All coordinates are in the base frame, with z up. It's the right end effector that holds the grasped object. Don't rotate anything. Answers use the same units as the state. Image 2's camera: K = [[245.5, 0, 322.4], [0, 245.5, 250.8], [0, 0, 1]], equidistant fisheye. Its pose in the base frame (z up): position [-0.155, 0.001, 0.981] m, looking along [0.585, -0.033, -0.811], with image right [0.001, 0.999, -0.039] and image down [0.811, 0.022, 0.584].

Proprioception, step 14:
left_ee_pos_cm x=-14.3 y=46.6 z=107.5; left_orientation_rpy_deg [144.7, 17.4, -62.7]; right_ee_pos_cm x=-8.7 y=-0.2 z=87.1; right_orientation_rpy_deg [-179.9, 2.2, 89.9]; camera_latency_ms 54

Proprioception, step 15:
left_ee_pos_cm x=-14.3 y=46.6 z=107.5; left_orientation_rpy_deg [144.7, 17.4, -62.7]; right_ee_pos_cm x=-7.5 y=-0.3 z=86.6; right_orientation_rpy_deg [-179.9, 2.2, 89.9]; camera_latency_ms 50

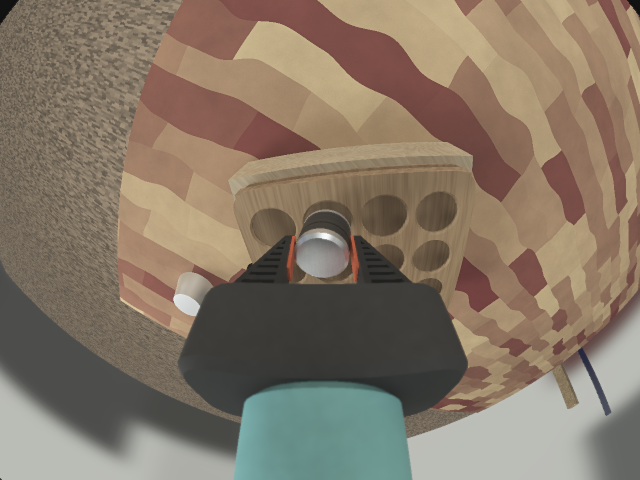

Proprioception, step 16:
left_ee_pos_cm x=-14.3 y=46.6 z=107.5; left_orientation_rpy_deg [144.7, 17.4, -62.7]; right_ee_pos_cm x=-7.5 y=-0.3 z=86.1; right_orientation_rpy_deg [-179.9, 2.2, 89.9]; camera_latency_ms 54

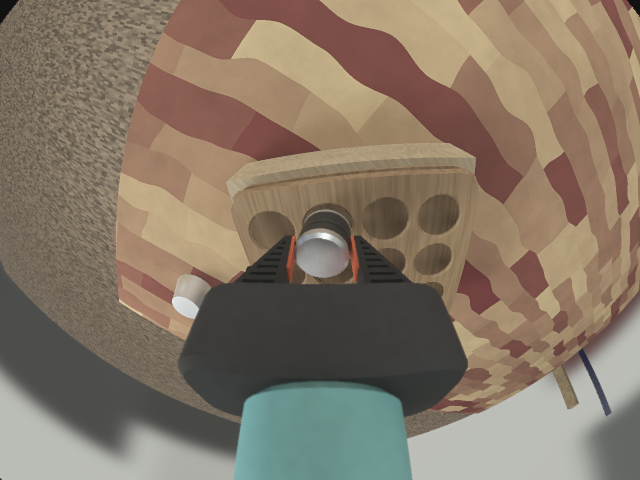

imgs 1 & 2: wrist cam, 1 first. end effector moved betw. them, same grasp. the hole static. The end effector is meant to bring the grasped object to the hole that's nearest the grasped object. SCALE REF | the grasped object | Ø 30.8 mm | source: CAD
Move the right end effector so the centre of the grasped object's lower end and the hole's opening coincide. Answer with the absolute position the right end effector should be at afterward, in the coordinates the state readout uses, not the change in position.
x=-7.3 y=-0.3 z=85.4
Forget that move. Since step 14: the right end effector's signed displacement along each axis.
x=1.2 y=-0.1 z=-1.0
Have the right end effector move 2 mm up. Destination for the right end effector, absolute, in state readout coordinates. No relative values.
x=-7.5 y=-0.3 z=86.3
